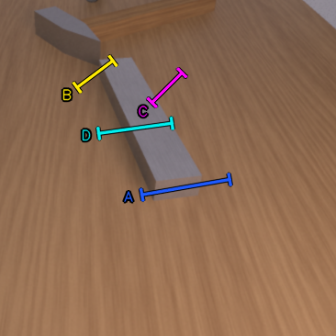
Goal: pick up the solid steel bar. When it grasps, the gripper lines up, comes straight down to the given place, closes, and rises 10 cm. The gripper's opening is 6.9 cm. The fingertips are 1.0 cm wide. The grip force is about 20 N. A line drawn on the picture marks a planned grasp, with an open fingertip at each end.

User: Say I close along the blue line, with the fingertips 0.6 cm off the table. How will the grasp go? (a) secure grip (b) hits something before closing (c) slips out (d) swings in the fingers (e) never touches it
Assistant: d
